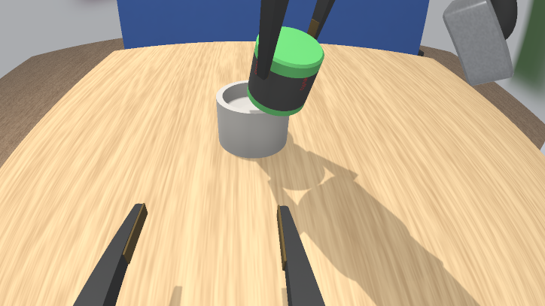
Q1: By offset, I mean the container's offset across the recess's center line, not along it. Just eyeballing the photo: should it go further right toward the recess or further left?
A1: It should go further left.
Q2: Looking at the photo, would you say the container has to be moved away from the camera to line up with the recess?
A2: Yes
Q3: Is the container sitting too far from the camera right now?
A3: No
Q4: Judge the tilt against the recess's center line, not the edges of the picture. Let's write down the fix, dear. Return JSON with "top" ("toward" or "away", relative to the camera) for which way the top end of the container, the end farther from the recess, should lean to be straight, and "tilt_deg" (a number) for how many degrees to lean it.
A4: {"top": "away", "tilt_deg": 19}
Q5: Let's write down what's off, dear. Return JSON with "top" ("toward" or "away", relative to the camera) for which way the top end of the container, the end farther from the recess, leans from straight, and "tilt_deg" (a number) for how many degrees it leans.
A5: {"top": "toward", "tilt_deg": 19}
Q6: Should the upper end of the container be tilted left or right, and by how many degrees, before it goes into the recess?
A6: Left, 9 degrees
